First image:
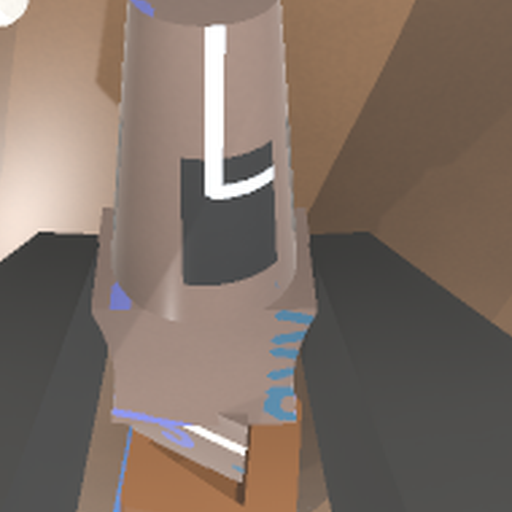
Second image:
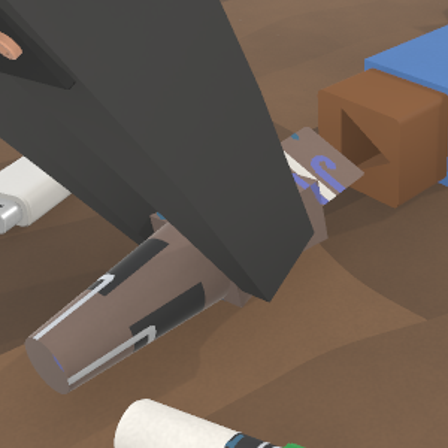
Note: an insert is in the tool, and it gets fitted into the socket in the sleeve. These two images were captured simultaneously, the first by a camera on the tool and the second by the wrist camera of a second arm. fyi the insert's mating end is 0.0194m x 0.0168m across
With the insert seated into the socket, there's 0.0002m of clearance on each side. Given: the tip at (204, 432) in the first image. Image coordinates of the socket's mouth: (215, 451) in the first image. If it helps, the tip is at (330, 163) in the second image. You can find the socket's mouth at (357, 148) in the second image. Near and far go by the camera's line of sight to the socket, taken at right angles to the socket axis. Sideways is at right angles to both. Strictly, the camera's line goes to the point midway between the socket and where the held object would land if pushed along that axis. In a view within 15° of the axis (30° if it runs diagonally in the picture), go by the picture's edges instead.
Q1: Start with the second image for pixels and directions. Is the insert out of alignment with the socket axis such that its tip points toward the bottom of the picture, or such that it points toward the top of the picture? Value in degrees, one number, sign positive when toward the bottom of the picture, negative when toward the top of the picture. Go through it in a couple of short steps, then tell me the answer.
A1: Tip at (330, 163)
50 mm back along its center line: (178, 272)
If it were straight, that would be at (162, 250)
The difference has a component of 26.4 px toward the bottom of the picture
At about 4.83 px/mm, that's 26.4 / 4.83 = 5.5 mm
Its rear end leans asin(5.5 / 50) = 6° that way, so its tip points toward the top of the picture
Answer: -6
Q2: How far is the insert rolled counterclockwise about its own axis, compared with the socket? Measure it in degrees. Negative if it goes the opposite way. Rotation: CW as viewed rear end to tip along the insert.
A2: 6
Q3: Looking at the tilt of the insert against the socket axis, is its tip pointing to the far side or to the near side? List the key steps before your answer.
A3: If it were straight, the insert would be seen about 52° from end-on
It's seen about 50° from end-on
Its rear end leans 52 - 50 = 2° to the near side, so its tip points to the far side
Answer: far side
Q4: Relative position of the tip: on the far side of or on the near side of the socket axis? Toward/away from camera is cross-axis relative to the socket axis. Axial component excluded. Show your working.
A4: The second image: tip at (330, 163), socket at (357, 148)
The first image: tip at (204, 432), socket at (215, 451)
Let g be the gap along the axis, d the offset away from the second image's camera, and s the offset downward in the second image
s ≈ 0.4 mm
In the second image it looks 7.7 mm out along the axis: 0.76 g + 0.64 d = 7.7
In the first image it looks -2.5 mm across the axis (right is positive): 0.68 d - 0.73 s = -2.5
Solving: g = 12.9 mm, d = -3.2 mm
Answer: near side
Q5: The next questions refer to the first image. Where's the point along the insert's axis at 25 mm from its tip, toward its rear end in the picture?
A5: (204, 351)
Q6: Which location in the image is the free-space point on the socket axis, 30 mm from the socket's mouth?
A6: (235, 379)
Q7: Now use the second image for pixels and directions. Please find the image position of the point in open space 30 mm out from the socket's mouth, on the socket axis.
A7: (271, 192)
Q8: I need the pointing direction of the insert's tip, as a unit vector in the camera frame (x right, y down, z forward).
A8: [0.61, -0.39, 0.69]
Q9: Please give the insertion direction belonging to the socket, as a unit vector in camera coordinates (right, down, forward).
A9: [0.68, -0.30, 0.67]
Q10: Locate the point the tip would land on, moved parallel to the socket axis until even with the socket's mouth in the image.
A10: (365, 145)
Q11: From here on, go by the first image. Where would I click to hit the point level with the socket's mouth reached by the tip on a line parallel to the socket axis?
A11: (197, 458)
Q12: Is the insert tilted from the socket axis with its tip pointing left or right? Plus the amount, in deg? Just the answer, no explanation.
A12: right, 6°
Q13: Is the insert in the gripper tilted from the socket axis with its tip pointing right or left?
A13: right
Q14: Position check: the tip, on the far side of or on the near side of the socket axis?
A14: near side
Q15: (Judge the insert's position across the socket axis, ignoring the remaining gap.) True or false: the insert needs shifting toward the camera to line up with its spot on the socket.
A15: False
